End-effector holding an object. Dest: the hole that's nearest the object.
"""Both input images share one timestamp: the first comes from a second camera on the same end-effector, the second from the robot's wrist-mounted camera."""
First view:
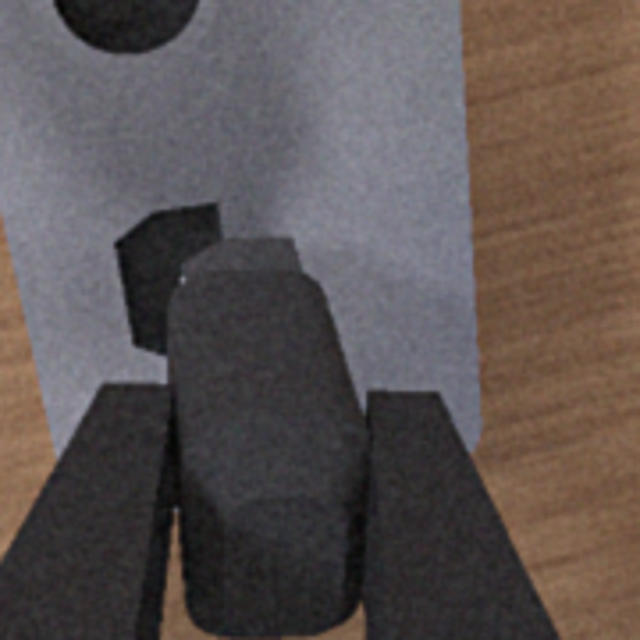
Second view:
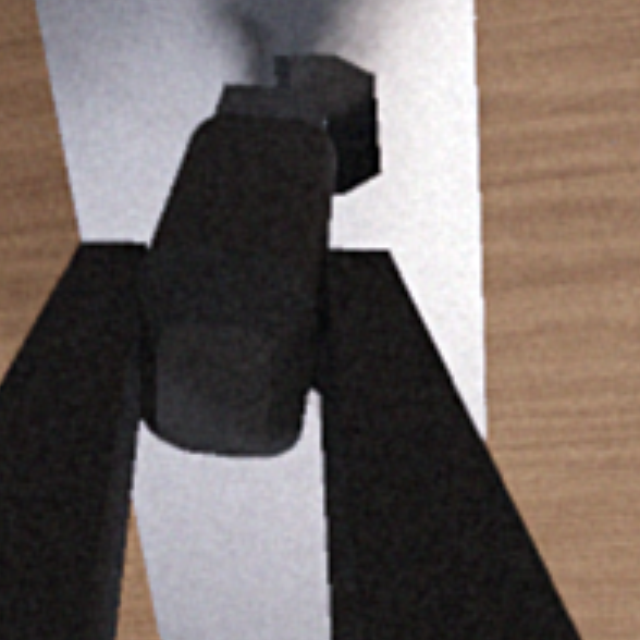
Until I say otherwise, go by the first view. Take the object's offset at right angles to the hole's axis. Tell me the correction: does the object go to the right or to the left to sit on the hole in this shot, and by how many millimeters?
To the left, 7.1 millimeters
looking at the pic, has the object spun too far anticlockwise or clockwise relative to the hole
clockwise
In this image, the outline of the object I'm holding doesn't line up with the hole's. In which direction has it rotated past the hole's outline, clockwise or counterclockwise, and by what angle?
Clockwise, 8°.
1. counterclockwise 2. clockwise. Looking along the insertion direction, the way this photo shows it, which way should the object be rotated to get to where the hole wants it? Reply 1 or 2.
1
